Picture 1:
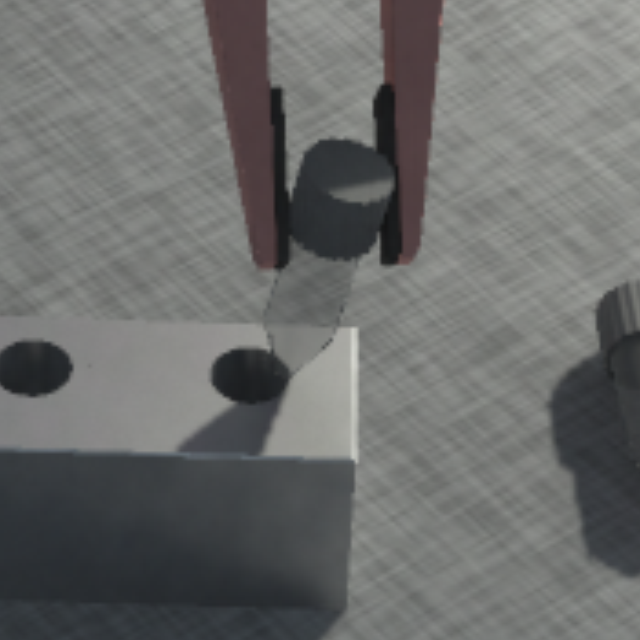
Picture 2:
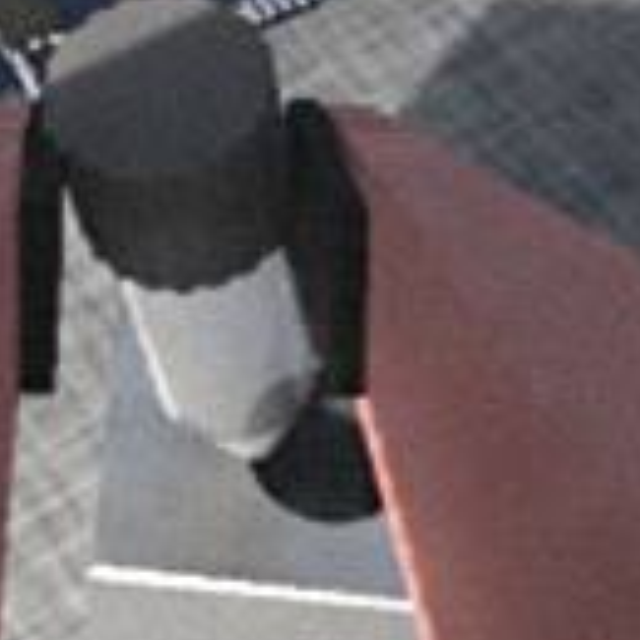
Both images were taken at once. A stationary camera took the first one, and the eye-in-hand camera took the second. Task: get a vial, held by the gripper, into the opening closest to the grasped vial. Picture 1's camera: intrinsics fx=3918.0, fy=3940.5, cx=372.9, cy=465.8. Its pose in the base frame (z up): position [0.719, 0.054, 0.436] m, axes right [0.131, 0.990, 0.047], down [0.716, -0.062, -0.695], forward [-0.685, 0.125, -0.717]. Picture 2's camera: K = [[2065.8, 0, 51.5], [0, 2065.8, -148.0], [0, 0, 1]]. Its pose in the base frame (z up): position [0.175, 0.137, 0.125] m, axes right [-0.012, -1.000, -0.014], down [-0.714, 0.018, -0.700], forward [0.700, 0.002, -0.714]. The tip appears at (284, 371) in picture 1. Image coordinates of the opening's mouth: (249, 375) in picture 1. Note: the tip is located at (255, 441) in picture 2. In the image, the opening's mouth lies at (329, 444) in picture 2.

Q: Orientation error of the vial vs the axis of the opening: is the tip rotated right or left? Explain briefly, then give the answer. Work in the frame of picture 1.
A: Tip at (284, 371)
30 mm back along its center line: (326, 242)
If it were straight, that would be at (290, 239)
The difference has a component of 35.7 px right
At about 6.17 px/mm, that's 35.7 / 6.17 = 5.8 mm
Its top leans asin(5.8 / 30) = 11° that way, so its tip points left
=> Left
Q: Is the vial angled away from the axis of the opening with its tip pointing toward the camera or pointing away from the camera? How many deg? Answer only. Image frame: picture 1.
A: Toward, 1 deg
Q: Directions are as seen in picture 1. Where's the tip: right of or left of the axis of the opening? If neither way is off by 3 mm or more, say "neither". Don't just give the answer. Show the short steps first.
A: Tip at (284, 371), opening at (249, 375)
Gap along the axis ≈ 0.4 mm
Pushed straight in, it lands at (284, 373)
Its miss has a component of 34.8 px right
Scale that way ≈ 5.98 px/mm
Offset = 34.8 / 5.98 = 5.8 mm
=> Right
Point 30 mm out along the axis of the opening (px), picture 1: (254, 242)
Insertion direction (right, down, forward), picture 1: [-0.05, 0.70, 0.72]
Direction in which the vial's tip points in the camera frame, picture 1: [-0.24, 0.68, 0.69]
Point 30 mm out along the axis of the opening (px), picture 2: (365, 228)
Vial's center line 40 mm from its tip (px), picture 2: (171, 137)
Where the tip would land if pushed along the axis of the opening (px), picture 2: (255, 444)
